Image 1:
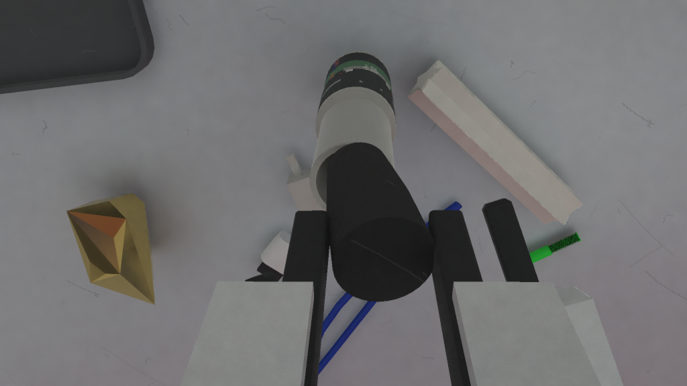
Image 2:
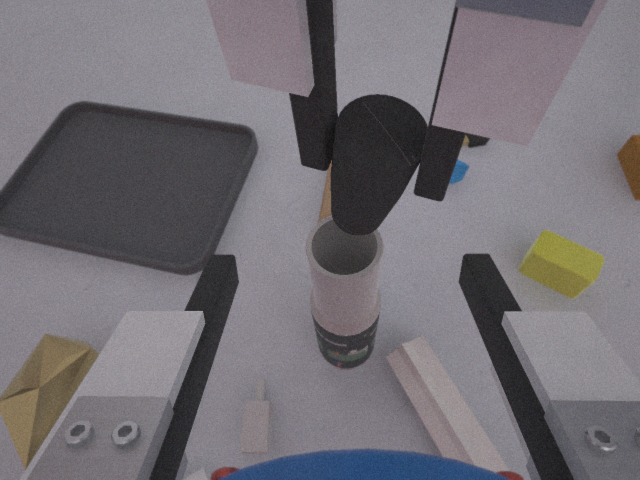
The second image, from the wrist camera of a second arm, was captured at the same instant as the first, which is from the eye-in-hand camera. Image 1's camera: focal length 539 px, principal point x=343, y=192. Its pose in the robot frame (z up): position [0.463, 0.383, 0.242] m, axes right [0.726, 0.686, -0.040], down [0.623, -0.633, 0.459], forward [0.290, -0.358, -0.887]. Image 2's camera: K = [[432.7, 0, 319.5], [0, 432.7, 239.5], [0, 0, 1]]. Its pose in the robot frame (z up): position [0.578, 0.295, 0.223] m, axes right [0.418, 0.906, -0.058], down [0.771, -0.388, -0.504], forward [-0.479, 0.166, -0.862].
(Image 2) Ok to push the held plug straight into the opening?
No. Tilt the held plug's rear end 7° to the left and 6° away from the viewer, pivoting on its tip. Move the held plug 4 mm to the left and 8 mm toward the viewer. Then guide it straight in.
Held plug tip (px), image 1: x=357, y=170
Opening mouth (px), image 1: x=352, y=182
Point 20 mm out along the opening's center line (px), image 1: x=350, y=214
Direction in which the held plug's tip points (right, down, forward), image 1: [-0.12, -0.51, 0.85]
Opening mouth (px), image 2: x=344, y=245
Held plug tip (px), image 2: x=357, y=211
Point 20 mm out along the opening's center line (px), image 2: x=343, y=212
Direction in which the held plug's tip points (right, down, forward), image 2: [-0.07, 0.40, 0.91]
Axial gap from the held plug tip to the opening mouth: 9 mm
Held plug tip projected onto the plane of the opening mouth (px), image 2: x=356, y=226
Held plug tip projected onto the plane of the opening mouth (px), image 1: x=358, y=157
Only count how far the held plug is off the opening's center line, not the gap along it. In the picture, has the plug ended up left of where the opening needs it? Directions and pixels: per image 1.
No
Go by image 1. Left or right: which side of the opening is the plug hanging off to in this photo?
right
